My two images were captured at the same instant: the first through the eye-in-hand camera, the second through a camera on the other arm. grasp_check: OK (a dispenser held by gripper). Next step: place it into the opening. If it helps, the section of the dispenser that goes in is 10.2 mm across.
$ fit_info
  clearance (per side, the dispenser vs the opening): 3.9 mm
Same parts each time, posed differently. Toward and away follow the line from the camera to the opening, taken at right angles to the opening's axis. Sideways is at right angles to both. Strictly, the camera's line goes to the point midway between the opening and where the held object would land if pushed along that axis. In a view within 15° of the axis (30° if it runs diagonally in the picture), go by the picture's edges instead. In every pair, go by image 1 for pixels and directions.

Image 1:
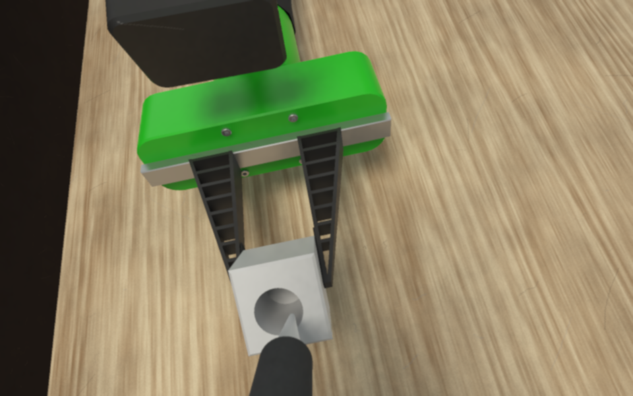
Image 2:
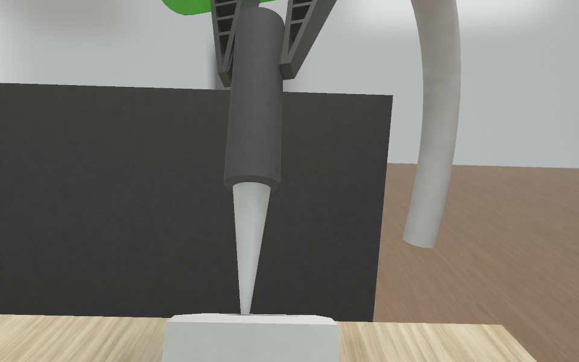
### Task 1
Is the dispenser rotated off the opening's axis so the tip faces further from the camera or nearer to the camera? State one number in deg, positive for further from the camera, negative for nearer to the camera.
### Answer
0
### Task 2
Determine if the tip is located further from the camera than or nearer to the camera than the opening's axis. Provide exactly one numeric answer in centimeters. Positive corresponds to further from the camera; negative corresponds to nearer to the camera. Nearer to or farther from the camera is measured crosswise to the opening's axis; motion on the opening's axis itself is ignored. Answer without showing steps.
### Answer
0.1
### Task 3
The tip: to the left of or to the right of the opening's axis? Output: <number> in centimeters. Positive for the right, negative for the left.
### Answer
0.5
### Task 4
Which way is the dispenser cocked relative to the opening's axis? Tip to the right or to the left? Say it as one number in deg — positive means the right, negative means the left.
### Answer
0

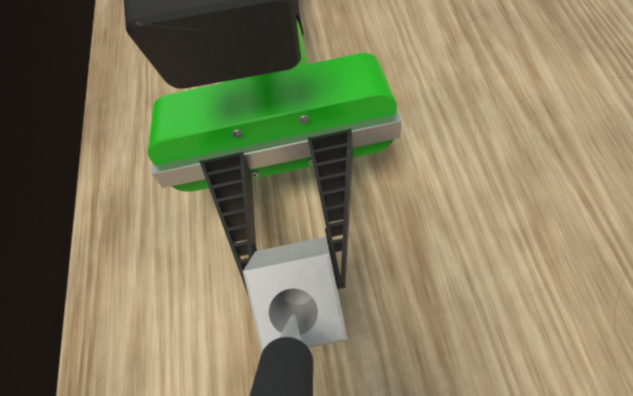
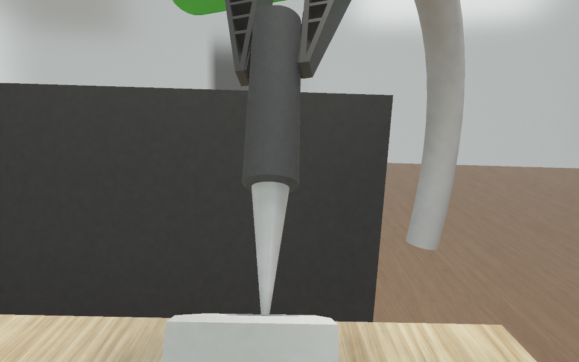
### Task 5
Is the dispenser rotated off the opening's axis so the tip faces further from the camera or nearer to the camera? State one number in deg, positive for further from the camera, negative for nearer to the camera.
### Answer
0
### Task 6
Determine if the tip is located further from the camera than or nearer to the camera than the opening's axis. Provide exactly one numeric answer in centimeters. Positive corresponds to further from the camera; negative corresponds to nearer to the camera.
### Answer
0.2
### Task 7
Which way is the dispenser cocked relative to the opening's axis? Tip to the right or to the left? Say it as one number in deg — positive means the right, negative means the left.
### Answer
0

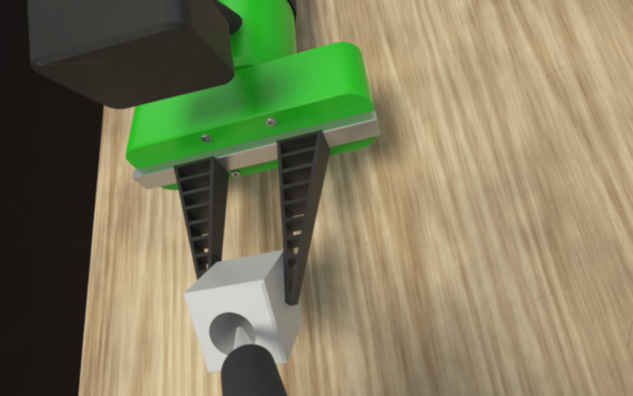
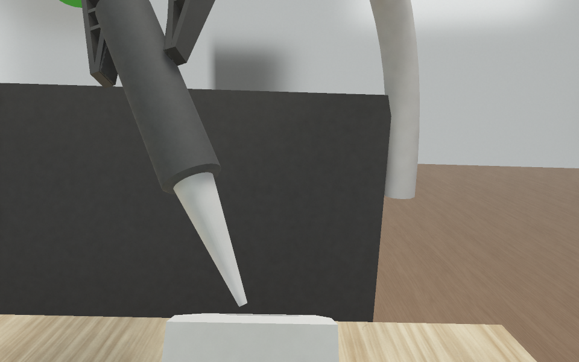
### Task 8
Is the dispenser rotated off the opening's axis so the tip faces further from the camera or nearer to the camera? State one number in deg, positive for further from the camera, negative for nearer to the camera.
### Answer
22
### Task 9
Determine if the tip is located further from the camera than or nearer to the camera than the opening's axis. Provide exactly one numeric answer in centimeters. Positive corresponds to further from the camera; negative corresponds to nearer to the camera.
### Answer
-0.5
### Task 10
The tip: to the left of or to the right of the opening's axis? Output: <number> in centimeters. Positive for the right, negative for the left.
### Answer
0.1
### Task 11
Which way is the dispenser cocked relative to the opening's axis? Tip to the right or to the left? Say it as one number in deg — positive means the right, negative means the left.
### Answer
-15
